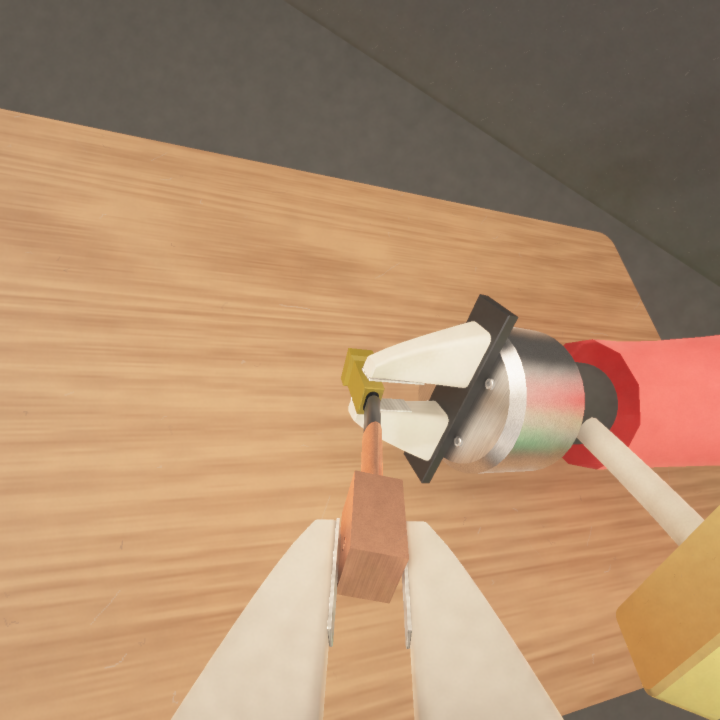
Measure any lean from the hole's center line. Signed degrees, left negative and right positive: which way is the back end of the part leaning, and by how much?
-12°
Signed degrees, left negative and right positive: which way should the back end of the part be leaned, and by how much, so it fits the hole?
+12°
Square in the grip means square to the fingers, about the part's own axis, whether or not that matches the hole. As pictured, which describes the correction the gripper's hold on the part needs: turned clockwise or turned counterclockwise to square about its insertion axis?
It needs to be turned counterclockwise.
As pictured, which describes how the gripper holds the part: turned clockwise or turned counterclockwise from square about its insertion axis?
It's held turned clockwise from square.
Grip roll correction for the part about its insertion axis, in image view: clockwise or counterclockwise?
counterclockwise
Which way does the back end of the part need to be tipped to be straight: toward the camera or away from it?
The back end needs to be tipped away from the camera.
